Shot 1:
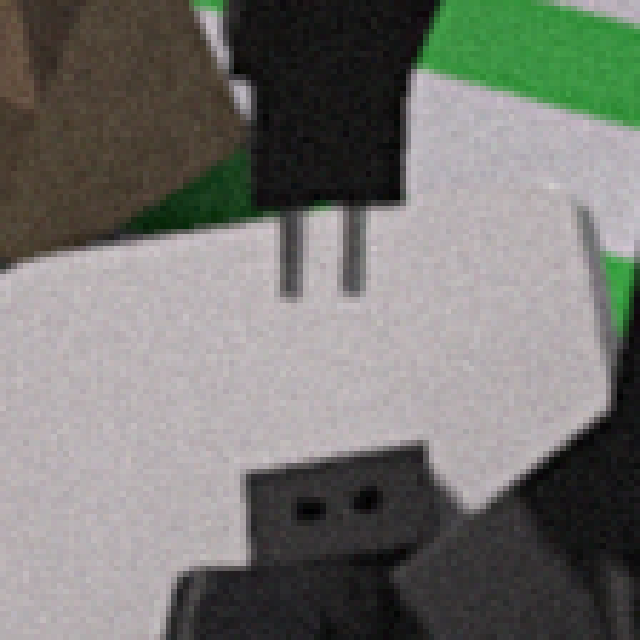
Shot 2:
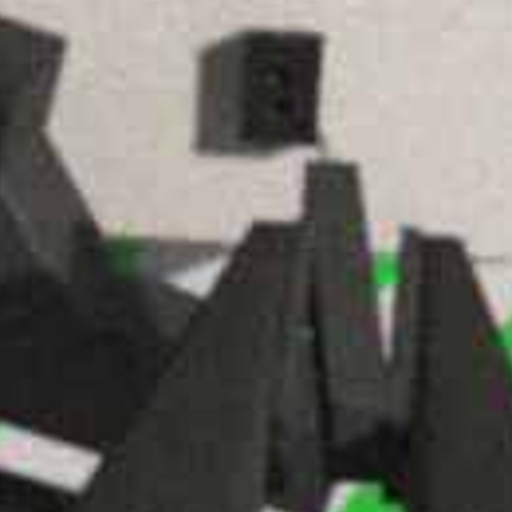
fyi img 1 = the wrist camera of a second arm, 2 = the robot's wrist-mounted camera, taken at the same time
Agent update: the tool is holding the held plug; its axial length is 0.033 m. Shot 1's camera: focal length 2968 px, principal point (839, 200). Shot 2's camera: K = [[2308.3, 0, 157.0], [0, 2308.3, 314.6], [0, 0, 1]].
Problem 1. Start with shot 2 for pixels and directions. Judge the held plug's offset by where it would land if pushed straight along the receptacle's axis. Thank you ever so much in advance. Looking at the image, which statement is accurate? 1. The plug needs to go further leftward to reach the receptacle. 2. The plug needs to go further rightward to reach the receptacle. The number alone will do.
1
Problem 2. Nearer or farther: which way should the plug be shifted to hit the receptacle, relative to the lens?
Nearer
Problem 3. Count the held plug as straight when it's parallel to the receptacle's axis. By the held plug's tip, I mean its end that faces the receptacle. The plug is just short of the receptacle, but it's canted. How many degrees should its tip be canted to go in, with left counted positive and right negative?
-4.3°
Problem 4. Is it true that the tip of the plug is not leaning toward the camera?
No
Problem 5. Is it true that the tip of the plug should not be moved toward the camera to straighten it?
Yes
